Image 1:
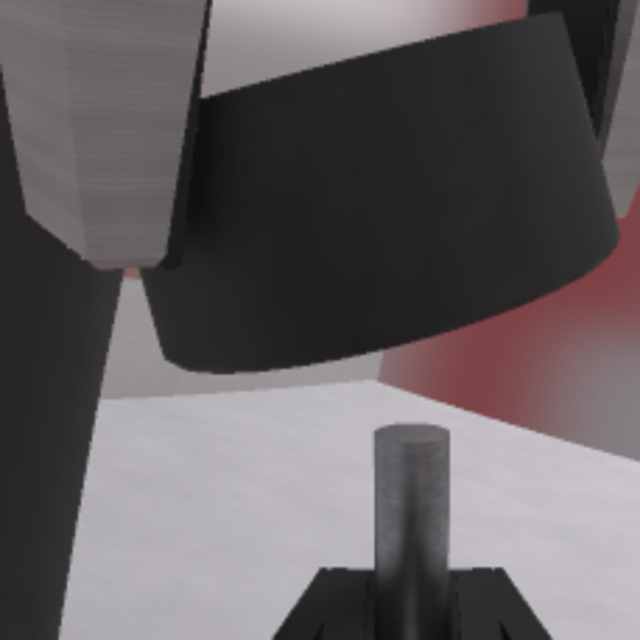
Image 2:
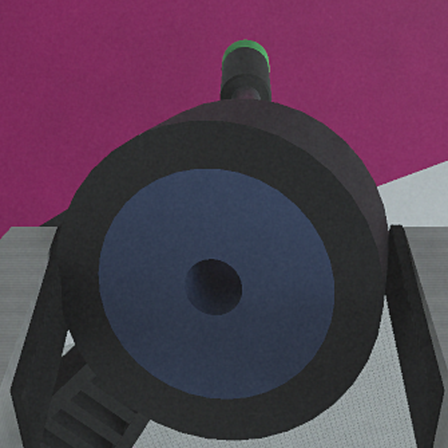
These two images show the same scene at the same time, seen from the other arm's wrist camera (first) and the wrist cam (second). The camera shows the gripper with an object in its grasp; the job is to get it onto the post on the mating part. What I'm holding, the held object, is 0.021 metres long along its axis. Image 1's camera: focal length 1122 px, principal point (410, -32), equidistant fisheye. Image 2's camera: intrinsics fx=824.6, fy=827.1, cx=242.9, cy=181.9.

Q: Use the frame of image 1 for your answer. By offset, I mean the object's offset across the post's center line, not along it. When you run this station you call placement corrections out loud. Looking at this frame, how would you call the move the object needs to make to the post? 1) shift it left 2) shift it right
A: 2
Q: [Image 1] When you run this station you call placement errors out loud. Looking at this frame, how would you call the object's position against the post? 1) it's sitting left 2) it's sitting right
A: 1
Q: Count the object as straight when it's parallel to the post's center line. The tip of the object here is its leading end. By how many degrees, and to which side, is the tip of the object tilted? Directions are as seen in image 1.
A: 14.9° to the right
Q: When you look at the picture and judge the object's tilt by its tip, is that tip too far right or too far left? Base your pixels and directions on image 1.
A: The tip is too far right.
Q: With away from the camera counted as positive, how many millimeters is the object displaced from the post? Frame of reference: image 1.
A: 1.7 mm
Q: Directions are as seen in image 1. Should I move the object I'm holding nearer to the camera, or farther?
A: I should move it nearer.
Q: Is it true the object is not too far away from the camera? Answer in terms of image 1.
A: No
